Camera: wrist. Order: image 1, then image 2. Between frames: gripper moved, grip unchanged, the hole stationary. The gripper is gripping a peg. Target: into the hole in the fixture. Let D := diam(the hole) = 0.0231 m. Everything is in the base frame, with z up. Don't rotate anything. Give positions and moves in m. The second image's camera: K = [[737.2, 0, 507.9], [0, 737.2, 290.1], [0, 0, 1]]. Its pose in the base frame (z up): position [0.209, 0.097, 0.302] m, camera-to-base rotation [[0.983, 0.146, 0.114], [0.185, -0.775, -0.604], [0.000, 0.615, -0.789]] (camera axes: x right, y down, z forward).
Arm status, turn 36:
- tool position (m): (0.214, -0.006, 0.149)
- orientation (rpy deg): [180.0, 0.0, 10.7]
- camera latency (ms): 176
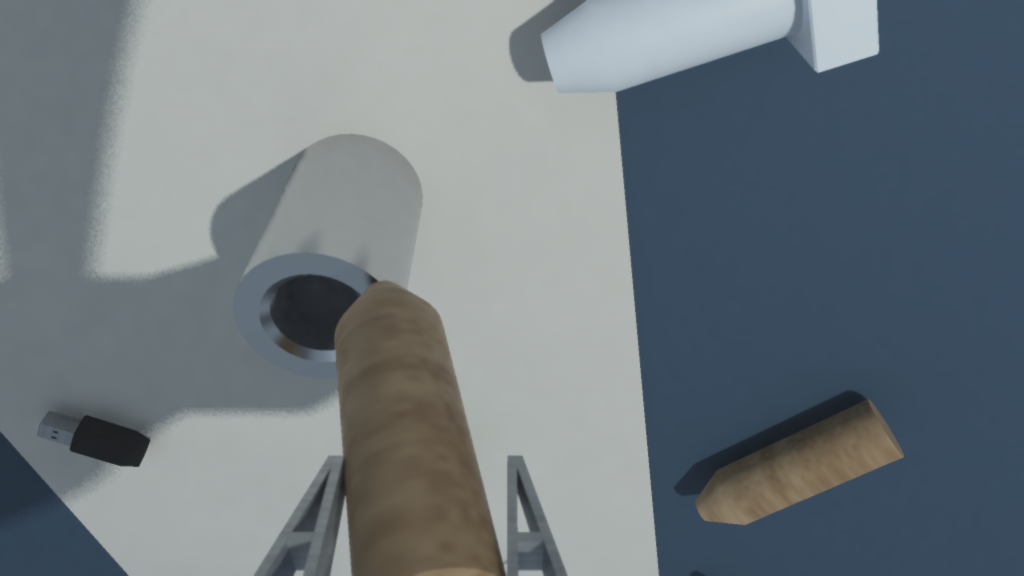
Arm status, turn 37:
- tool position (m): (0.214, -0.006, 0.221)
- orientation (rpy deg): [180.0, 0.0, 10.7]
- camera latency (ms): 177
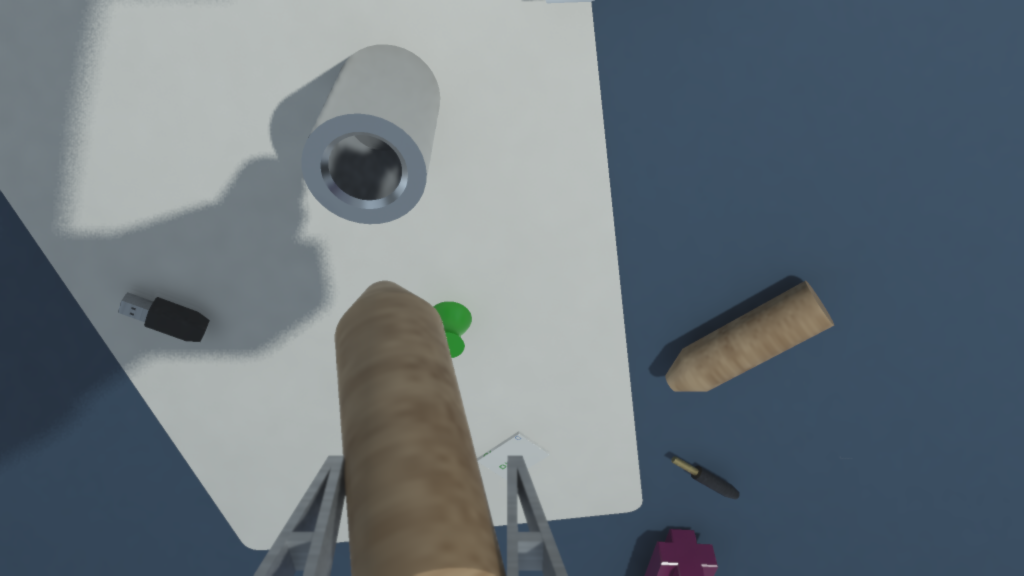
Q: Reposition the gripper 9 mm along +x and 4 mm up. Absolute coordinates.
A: (0.223, -0.006, 0.225)

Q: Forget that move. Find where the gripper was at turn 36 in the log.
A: (0.214, -0.006, 0.149)
